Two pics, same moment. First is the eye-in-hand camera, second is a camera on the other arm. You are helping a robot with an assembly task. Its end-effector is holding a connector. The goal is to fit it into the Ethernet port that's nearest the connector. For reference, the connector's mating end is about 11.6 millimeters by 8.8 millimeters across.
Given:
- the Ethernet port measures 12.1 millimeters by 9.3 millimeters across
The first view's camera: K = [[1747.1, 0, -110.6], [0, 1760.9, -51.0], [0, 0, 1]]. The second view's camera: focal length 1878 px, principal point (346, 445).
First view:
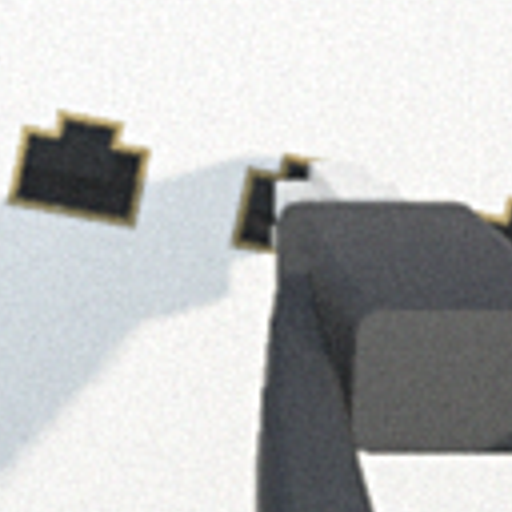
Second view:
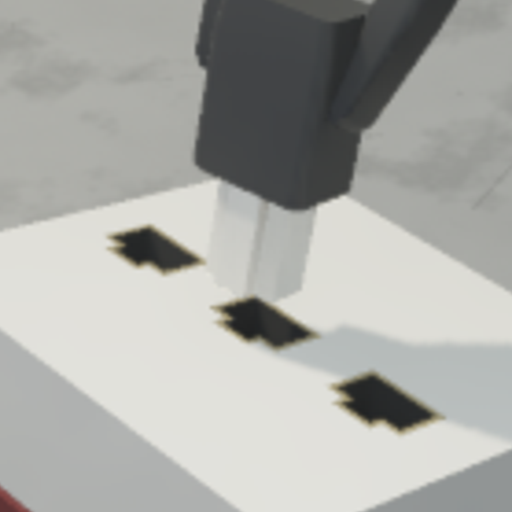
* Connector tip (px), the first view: (332, 213)
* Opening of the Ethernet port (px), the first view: (303, 219)
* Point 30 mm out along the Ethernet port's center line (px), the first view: (383, 319)
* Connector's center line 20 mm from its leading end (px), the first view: (388, 287)
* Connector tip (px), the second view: (252, 282)
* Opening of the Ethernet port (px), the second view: (265, 321)
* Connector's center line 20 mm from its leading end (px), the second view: (277, 144)
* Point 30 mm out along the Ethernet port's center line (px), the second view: (297, 119)
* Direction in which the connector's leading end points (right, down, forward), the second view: [-0.18, 0.85, 0.49]
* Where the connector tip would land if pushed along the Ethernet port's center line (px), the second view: (246, 323)
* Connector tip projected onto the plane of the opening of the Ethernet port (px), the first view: (317, 195)

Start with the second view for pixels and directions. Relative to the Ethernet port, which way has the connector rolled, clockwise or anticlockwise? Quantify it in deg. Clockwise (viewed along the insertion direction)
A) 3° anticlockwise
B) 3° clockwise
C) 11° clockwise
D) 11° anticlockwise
D

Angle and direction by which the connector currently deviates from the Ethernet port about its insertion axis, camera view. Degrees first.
11° counterclockwise

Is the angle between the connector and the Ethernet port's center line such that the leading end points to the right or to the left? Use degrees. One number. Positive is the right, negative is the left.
-1

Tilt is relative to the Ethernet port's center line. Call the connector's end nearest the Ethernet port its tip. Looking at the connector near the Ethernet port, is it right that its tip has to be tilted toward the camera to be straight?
No

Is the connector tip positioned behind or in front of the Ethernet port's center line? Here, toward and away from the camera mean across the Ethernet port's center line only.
In front

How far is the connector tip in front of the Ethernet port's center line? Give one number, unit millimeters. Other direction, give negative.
+1.3

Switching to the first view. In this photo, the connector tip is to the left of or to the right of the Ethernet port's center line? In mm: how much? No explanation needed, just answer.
Right, 1.4 mm
